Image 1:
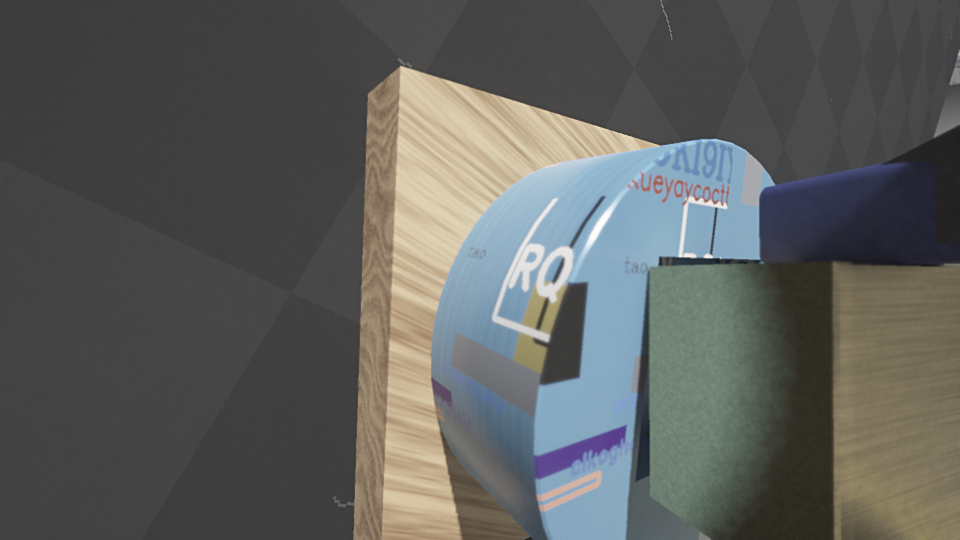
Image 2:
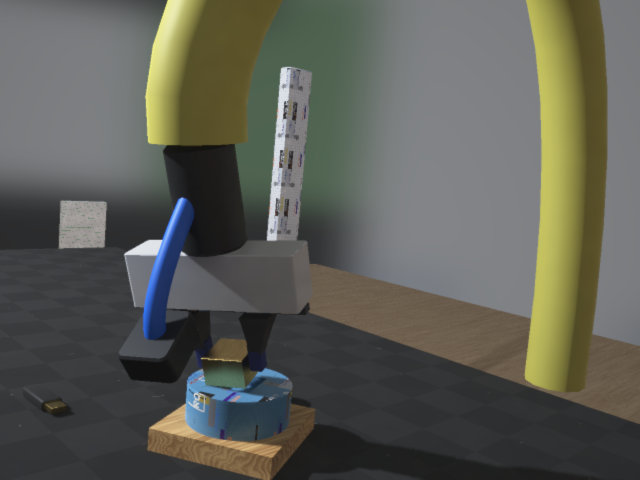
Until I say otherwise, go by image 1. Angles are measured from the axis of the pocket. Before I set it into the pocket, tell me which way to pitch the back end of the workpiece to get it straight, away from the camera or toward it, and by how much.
Away from the camera by 15°
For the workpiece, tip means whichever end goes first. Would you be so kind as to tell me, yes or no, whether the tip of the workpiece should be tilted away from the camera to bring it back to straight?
No
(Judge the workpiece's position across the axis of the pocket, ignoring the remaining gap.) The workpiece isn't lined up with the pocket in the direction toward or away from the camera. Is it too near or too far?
Too near
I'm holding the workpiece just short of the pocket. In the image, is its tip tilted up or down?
Down
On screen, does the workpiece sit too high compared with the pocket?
No
